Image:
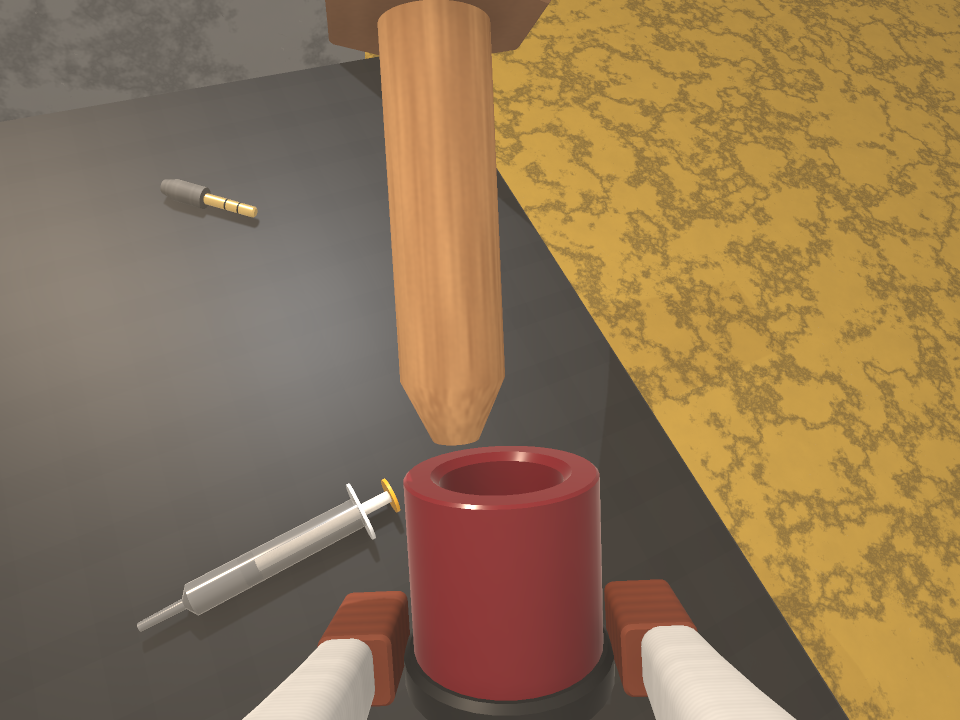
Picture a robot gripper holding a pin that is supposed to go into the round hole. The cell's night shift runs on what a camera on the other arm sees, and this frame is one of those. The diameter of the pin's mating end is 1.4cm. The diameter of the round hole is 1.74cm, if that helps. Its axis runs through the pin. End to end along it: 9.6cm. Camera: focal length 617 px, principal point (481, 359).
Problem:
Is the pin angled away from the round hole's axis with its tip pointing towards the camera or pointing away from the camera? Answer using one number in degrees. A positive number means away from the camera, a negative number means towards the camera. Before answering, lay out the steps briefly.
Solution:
If it were straight, the pin would be seen about 75° from end-on
It's seen about 75° from end-on
Its rear end leans 75 - 75 = 0°
Final answer: 0

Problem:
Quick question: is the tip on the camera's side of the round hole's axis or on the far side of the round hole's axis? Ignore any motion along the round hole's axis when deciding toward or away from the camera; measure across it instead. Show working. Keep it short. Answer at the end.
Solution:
Tip at (456, 439), round hole at (500, 471)
Gap along the axis ≈ 5.4 mm
Pushed straight in, it lands at (458, 477)
Its miss has a component of 4.5 px towards the camera
Scale that way ≈ 2.25 px/mm
Offset = 4.5 / 2.25 = 2.0 mm
Final answer: camera's side

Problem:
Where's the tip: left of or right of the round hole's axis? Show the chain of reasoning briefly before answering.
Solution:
Tip at (456, 439), round hole at (500, 471)
Gap along the axis ≈ 5.4 mm
Pushed straight in, it lands at (458, 477)
Its miss has a component of 43.0 px left
Scale that way ≈ 7.25 px/mm
Offset = 43.0 / 7.25 = 5.9 mm
Final answer: left

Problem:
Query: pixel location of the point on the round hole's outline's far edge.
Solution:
(498, 453)

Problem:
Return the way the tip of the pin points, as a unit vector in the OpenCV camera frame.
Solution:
[0.05, 0.99, 0.13]

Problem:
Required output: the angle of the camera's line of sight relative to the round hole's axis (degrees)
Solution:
72°
